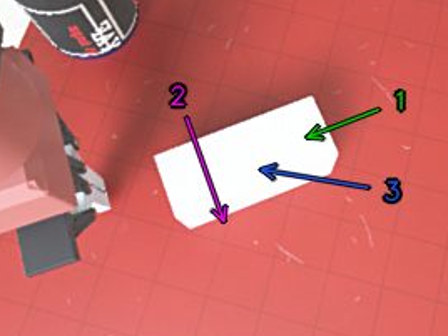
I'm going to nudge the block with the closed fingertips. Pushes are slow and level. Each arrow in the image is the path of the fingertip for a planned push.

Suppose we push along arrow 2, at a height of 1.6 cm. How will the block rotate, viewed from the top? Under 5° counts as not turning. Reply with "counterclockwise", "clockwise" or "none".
counterclockwise
